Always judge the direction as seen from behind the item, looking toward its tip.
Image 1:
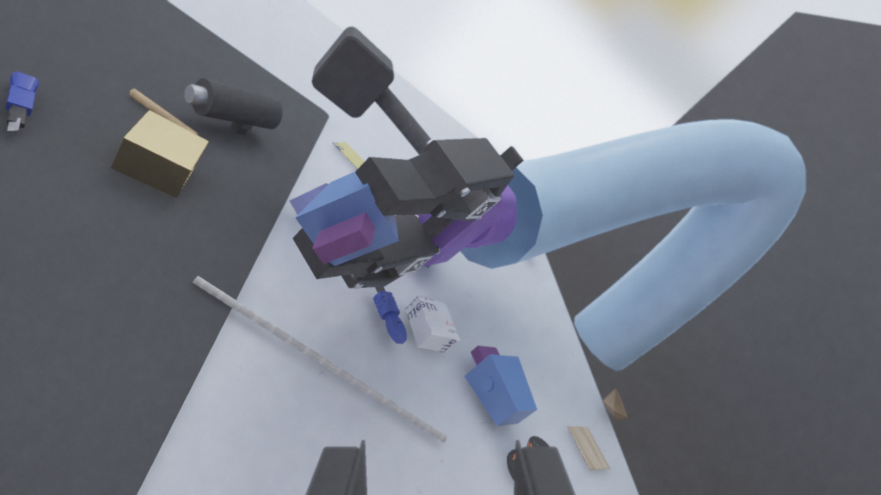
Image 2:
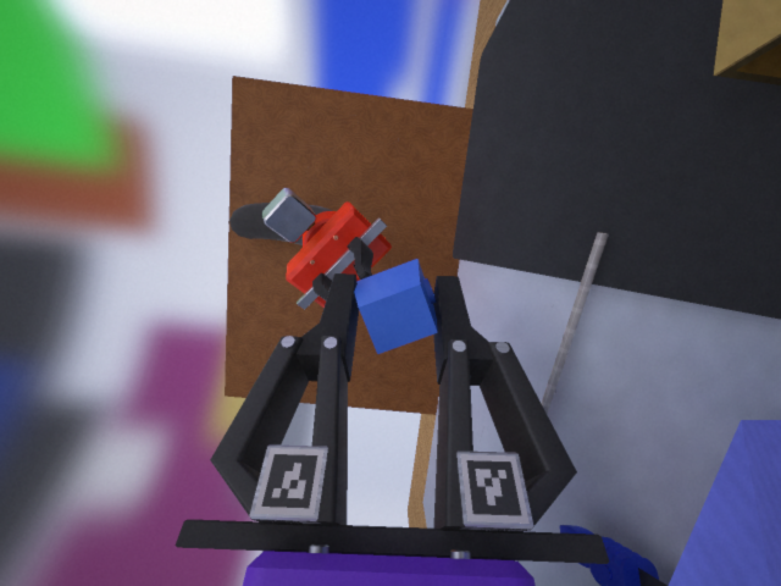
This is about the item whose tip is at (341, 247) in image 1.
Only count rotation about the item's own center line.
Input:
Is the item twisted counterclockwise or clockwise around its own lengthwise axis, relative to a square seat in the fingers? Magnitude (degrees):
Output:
counterclockwise, 22 deg
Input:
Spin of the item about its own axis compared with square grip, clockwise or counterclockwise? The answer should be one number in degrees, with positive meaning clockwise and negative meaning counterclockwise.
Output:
-22
